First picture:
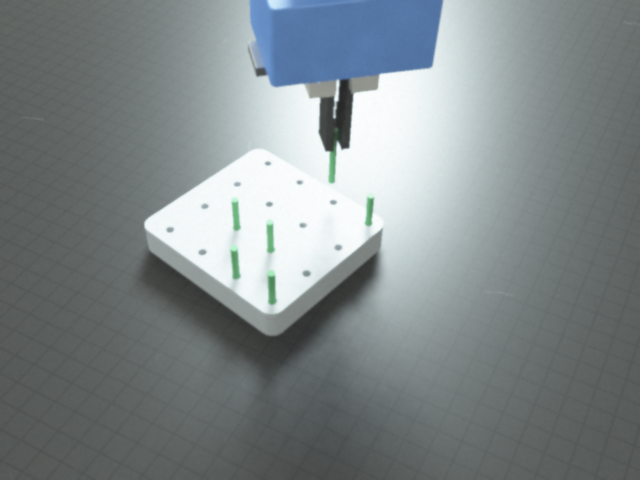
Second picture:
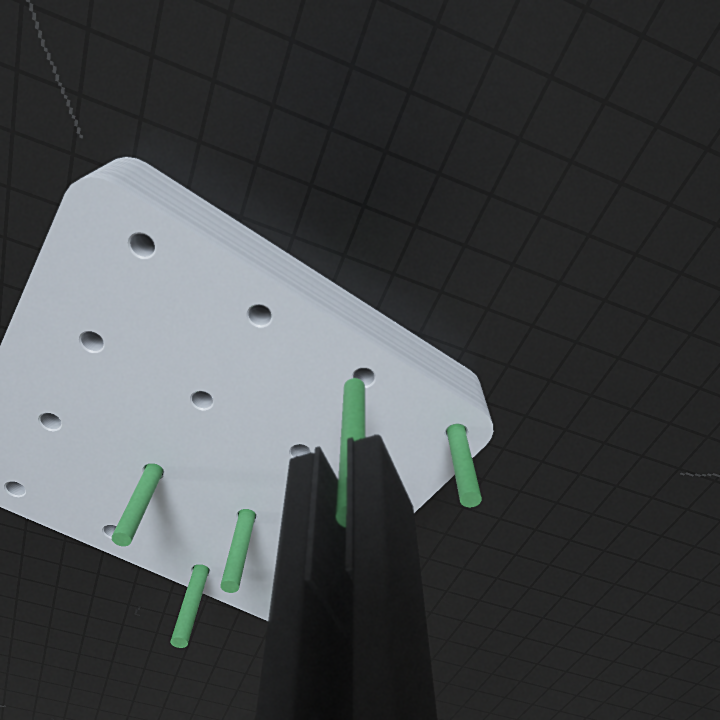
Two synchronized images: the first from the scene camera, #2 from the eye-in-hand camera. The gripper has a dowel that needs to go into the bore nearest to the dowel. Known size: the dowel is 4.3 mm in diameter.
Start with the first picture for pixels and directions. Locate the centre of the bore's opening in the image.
(333, 202)
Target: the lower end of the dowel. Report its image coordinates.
(331, 181)
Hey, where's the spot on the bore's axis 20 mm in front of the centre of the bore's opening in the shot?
(334, 175)
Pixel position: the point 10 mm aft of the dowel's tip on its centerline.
(332, 167)
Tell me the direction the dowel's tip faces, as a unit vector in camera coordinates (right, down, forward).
[-0.03, 0.75, 0.66]
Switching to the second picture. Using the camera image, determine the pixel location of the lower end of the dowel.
(354, 387)
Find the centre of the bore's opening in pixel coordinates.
(363, 377)
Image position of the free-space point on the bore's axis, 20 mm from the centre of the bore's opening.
(363, 435)
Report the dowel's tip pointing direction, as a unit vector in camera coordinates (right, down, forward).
[0.01, -0.45, 0.89]
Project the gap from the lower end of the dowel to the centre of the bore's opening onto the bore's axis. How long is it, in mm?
11 mm
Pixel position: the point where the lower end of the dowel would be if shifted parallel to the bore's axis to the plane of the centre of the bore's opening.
(355, 358)
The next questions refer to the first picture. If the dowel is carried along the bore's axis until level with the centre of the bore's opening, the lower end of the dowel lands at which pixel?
(331, 196)
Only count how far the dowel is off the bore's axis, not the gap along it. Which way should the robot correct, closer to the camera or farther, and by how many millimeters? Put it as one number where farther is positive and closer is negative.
-5 mm
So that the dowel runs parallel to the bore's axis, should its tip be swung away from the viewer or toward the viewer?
away
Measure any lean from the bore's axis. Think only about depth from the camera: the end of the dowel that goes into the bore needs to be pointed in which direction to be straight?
Away from the camera
